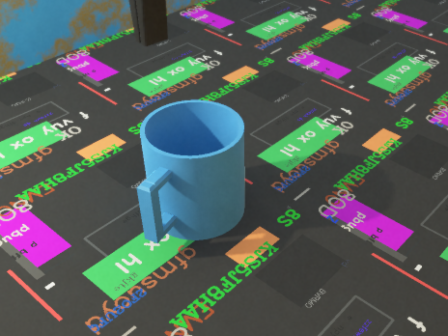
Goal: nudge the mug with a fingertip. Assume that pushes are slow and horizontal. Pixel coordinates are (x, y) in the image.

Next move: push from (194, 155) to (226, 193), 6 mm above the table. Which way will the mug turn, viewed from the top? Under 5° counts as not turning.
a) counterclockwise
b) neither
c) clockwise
c
